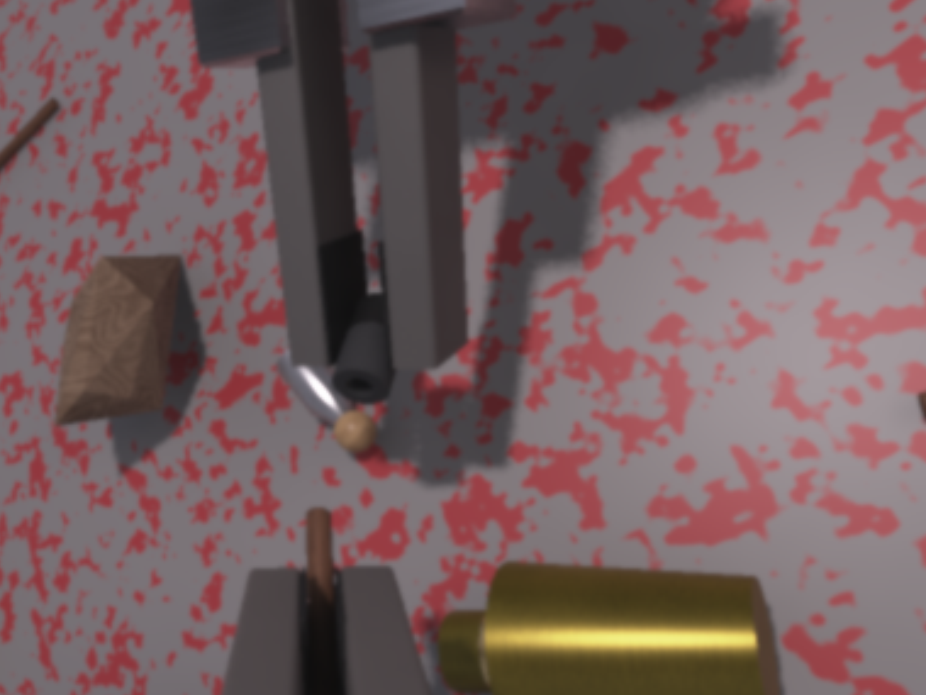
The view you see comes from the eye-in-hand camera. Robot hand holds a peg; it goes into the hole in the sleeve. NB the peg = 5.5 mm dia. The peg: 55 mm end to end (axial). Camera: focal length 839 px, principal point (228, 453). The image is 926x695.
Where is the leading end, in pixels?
(318, 512)
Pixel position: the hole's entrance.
(359, 387)
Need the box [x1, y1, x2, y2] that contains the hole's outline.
[347, 379, 372, 395]
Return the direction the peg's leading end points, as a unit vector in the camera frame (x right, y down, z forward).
[0.02, -0.85, 0.53]
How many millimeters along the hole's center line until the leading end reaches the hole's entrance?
33.9 mm
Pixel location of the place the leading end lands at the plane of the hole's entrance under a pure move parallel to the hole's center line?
(359, 387)
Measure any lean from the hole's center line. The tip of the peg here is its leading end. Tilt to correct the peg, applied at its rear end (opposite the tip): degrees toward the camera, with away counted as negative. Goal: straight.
-3°
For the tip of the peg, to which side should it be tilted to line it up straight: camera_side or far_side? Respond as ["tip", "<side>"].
["tip", "camera_side"]
